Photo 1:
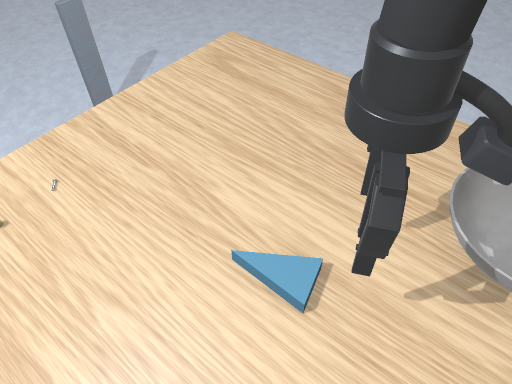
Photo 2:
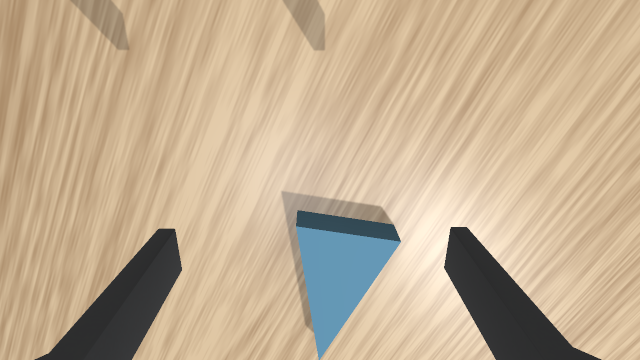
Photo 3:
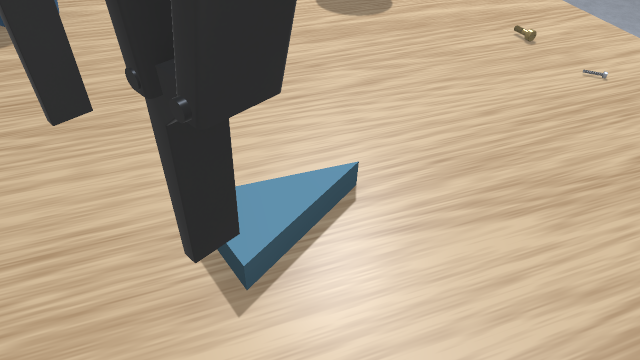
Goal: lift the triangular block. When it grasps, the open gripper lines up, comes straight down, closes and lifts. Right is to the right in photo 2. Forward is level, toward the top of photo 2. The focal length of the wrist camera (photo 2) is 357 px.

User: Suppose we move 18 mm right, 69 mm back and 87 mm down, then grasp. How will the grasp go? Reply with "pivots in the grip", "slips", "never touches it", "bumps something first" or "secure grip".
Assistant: secure grip

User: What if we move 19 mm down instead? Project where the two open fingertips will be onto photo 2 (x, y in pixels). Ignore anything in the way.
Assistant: (197, 220) and (429, 219)
